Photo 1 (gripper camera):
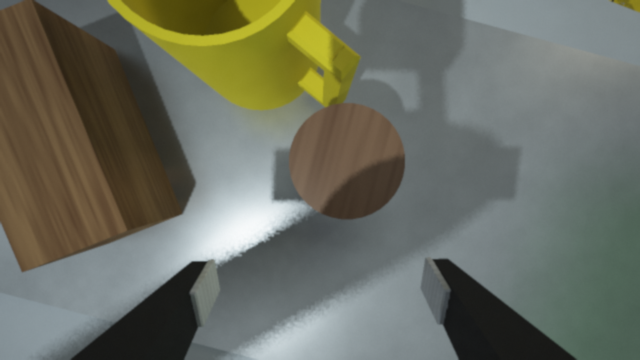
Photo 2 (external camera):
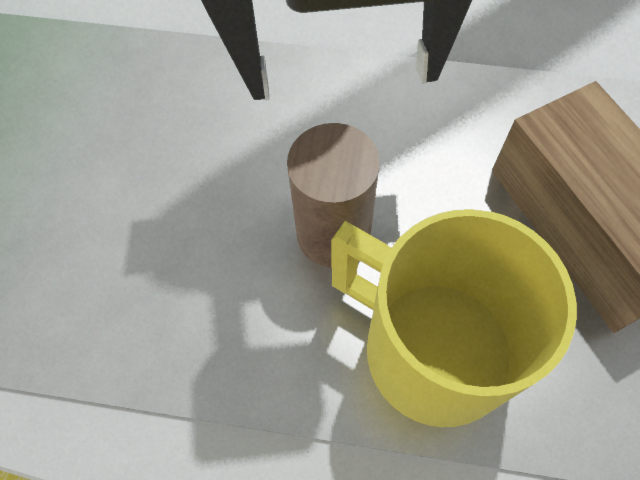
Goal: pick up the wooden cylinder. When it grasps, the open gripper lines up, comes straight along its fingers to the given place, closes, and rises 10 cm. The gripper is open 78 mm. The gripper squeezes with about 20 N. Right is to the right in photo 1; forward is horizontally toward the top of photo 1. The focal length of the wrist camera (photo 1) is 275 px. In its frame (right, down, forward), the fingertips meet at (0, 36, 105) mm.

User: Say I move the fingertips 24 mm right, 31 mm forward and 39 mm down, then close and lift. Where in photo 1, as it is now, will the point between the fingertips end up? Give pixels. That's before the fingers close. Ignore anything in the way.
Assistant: (366, 187)

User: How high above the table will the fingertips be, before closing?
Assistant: 48 mm

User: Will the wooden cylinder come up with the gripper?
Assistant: Yes
